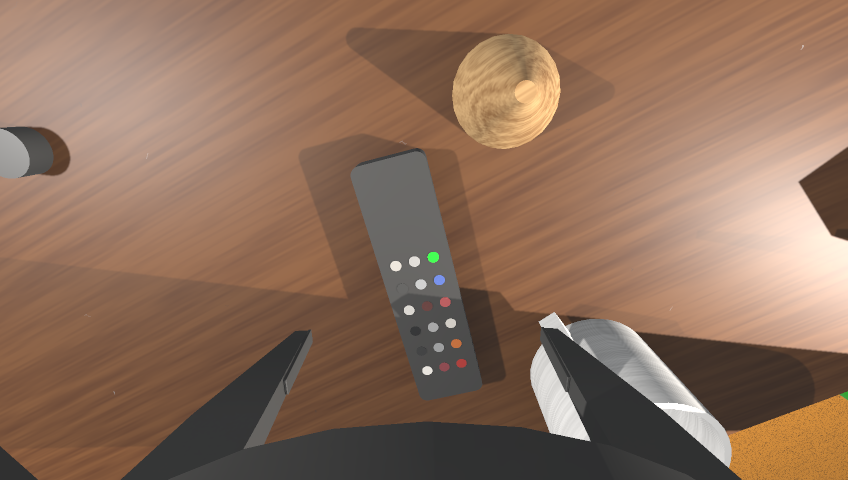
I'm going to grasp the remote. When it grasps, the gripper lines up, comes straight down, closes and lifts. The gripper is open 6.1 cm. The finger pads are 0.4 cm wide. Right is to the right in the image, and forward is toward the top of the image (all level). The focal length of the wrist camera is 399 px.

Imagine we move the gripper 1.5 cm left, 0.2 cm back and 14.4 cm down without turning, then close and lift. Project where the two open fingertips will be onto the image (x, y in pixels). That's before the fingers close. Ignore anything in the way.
[350, 207] and [450, 206]

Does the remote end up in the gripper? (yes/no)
yes
